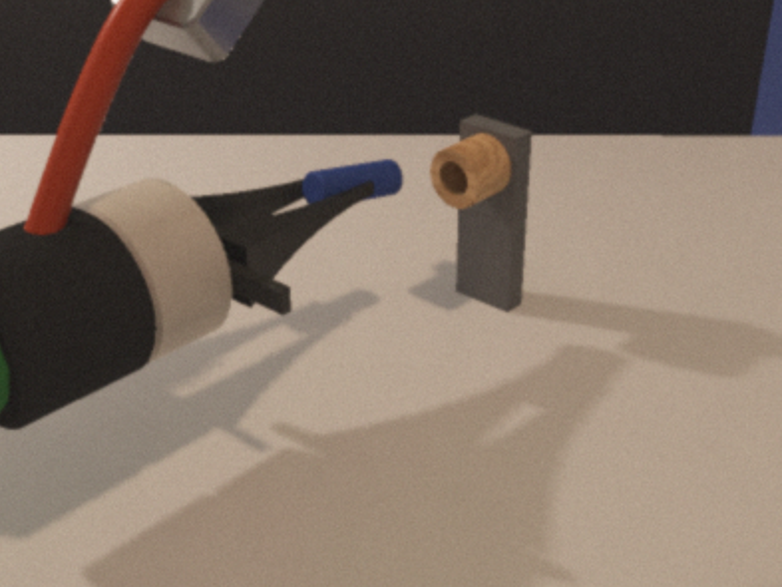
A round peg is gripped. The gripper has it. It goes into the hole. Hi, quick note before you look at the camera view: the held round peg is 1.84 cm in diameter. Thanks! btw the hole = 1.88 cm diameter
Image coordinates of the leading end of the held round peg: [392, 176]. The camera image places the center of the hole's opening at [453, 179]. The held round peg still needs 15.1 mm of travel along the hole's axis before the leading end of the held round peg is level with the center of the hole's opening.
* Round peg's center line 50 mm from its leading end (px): [319, 189]
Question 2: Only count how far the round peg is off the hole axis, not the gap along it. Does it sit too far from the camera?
Yes.
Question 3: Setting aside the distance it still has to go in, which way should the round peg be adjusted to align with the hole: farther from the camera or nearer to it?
Nearer
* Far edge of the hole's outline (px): [441, 184]
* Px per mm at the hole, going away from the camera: 1.4
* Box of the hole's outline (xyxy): [439, 161, 467, 196]
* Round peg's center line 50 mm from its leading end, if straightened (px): [323, 207]
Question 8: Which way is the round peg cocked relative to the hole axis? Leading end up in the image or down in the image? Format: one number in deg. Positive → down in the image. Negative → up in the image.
9.6
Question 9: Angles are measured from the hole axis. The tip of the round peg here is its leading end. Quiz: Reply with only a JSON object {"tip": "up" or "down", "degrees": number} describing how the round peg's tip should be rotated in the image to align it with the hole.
{"tip": "up", "degrees": 9.6}
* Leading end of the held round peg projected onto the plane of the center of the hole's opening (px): [411, 168]
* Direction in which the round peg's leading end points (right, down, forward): [0.67, -0.27, 0.69]
